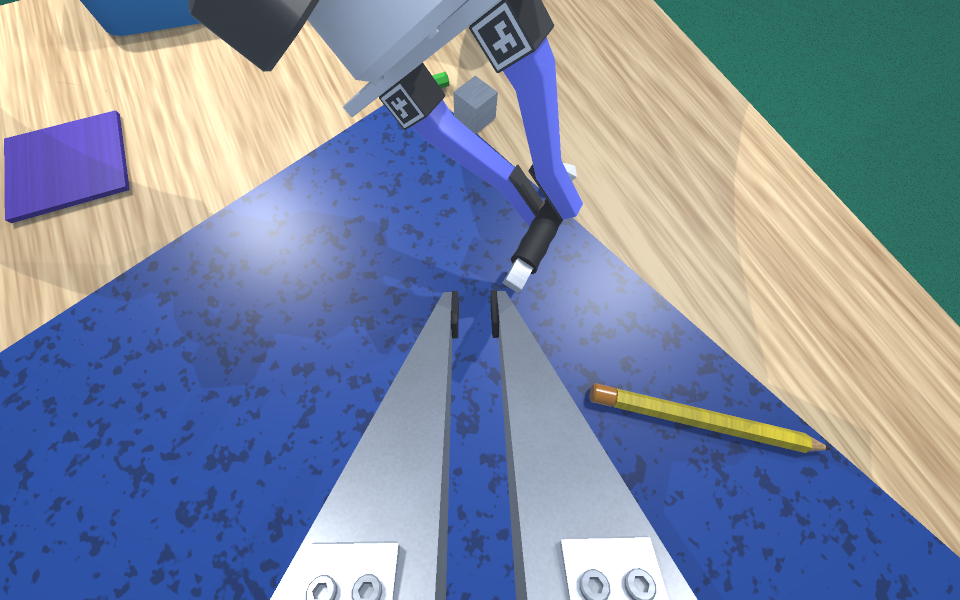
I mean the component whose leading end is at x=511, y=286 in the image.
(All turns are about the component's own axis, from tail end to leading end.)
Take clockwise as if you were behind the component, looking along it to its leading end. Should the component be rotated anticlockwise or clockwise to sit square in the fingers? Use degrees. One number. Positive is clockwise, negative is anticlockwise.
-28
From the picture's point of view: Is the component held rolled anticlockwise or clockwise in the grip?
Anticlockwise
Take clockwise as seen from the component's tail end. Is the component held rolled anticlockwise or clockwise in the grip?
Clockwise
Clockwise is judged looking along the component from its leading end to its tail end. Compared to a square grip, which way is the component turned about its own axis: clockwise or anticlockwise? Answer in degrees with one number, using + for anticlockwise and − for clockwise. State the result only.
+28
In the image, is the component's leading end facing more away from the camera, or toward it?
Toward
